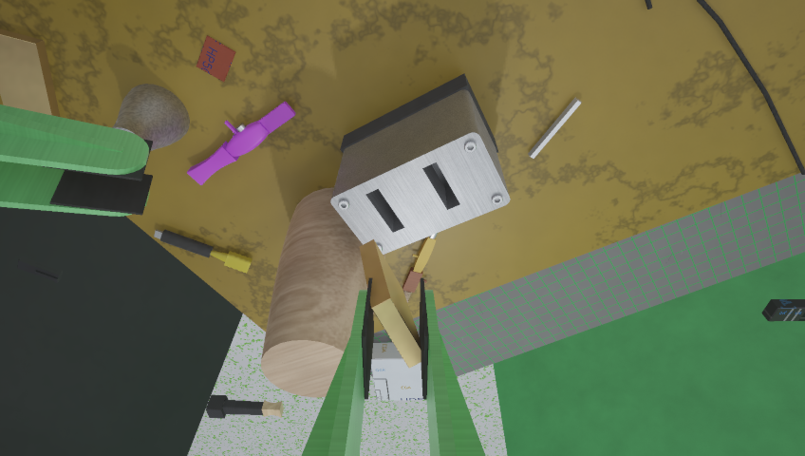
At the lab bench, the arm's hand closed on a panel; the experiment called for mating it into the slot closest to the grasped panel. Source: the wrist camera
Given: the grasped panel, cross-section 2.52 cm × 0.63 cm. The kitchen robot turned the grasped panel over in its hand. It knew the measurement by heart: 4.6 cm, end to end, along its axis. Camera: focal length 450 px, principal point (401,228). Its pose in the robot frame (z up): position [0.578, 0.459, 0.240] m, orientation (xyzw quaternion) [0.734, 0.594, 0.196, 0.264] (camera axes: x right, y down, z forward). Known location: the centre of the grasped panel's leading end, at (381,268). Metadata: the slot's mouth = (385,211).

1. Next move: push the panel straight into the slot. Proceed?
Not yet. Swing the panel's rear end 9 degrees to the left and 19 degrees away from the viewer, pivoting on its tip. Turn it 4 degrees anticlockwise, as seen from its rear end. Move the panel 4.4 mm away from the viewer. Then guide it straight in.
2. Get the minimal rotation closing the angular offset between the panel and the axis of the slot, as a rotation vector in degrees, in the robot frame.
[15, 15, 0]
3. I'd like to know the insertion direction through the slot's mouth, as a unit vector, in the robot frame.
[0.00, 0.00, -1.00]
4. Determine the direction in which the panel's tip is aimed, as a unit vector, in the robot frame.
[0.25, -0.25, -0.94]
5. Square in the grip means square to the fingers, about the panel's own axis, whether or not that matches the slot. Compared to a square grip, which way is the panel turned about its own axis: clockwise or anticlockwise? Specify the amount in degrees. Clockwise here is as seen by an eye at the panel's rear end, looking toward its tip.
26 degrees anticlockwise
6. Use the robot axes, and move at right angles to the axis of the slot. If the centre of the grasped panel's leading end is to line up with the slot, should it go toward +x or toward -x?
+x
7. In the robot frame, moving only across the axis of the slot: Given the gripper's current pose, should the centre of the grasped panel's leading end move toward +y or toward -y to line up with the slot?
-y
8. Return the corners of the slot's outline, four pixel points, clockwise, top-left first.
(365,194), (378,188), (404,227), (392,232)
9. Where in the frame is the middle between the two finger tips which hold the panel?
(396,305)
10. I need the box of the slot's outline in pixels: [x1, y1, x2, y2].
[365, 188, 404, 232]
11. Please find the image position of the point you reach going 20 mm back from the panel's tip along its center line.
(388,292)
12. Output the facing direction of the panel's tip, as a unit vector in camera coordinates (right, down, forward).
[-0.16, -0.35, 0.92]
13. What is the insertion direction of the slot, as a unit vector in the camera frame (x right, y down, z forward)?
[0.02, -0.62, 0.78]
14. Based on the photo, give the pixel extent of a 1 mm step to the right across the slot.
2.1
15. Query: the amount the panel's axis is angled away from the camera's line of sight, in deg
26
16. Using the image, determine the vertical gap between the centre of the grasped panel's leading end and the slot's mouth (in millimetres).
43.8
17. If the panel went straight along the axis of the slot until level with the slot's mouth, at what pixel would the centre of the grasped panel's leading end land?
(387,204)
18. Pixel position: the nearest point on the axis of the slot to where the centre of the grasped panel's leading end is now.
(380,276)
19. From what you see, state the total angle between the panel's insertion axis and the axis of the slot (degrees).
21
